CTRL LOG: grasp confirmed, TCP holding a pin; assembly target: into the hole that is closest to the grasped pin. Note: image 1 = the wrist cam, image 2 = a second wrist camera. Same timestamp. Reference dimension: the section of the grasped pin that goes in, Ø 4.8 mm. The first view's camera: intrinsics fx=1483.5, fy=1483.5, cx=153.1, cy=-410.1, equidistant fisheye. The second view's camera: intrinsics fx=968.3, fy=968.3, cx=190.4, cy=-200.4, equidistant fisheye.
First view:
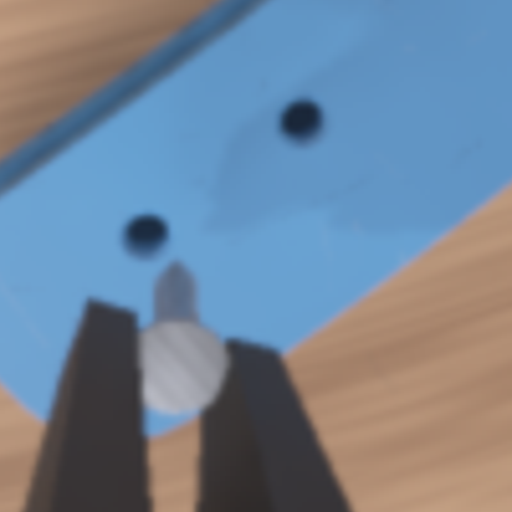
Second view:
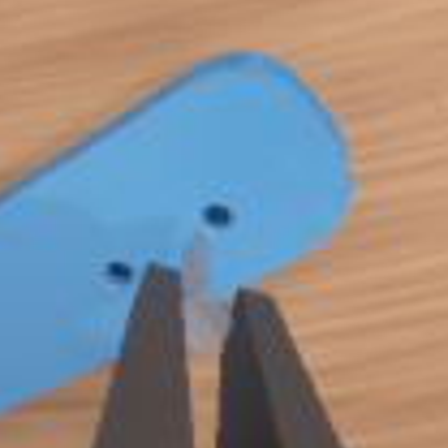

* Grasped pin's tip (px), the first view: (176,262)
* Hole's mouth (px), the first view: (147,235)
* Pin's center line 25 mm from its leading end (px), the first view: (176,349)
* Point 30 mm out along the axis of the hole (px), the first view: (176,345)
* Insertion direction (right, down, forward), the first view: [-0.10, 0.03, 0.99]
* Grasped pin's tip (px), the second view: (197,230)
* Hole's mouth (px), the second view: (216,219)
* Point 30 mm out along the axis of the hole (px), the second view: (196,303)
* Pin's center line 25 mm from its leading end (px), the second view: (197,307)
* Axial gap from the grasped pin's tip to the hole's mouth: 6 mm
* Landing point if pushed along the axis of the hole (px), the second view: (201,214)
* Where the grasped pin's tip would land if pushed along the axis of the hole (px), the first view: (169,241)

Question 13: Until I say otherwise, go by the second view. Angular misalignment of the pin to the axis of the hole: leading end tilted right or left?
Left

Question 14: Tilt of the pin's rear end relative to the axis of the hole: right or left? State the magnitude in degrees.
Right, 7.0 degrees

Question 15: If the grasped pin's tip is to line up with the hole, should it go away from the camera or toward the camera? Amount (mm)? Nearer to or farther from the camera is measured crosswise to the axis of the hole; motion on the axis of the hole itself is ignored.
0 mm

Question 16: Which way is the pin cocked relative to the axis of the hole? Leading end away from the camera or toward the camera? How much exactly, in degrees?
Toward, 0.9 degrees

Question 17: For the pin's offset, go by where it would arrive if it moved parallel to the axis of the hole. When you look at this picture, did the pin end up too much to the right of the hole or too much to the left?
left

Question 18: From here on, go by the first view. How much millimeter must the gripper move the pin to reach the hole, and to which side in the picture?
2 mm to the left

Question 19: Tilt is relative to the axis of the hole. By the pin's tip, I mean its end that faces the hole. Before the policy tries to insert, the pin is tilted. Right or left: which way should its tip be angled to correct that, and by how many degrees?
Left, 5.9 degrees
